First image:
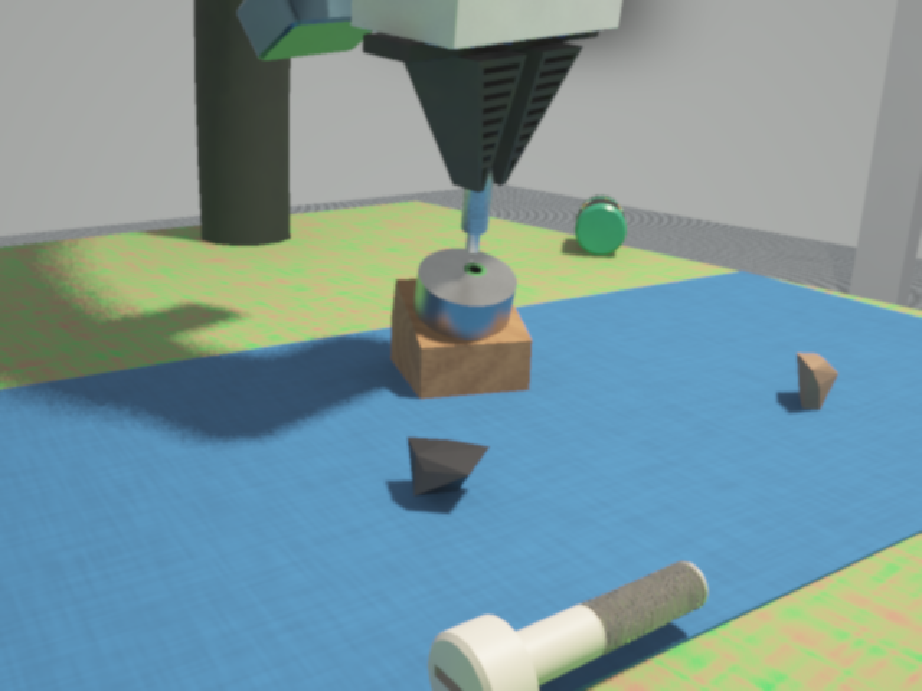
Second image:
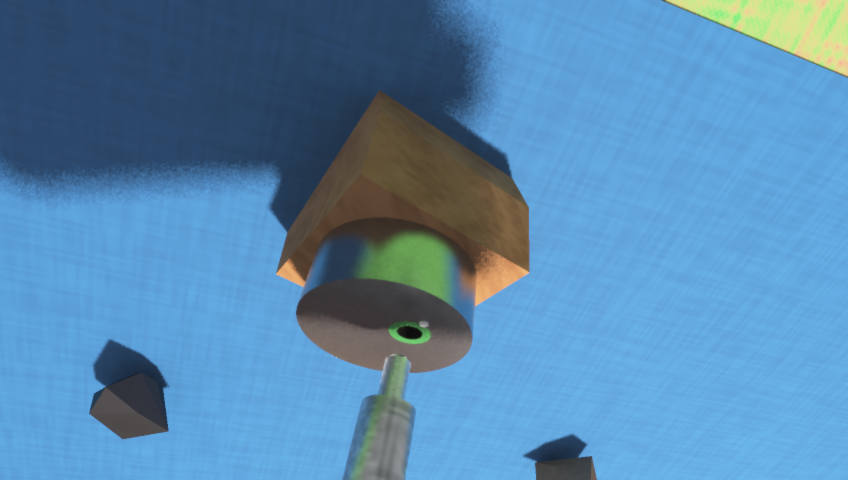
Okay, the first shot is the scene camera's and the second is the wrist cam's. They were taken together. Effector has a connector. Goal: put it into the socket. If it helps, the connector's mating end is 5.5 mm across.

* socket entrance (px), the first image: (475, 269)
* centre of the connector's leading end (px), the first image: (471, 251)
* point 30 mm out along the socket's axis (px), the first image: (486, 205)
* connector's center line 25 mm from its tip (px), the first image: (477, 196)
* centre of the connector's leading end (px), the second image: (398, 358)
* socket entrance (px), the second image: (409, 332)
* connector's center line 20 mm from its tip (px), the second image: (379, 454)
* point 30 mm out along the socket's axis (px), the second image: (386, 473)
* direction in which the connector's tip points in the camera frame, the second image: [0.15, -0.71, 0.69]
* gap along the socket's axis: 8.0 mm
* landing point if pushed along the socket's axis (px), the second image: (404, 326)
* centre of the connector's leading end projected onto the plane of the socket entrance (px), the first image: (468, 268)

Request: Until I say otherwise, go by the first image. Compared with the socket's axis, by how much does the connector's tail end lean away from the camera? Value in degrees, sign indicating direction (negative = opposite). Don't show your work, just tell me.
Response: 1

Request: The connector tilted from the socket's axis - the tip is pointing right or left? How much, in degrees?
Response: right, 3°

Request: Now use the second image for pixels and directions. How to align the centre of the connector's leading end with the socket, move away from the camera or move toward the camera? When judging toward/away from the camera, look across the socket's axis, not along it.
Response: away

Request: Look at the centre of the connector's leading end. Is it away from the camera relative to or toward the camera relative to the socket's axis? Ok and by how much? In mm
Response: toward, 2.3 mm
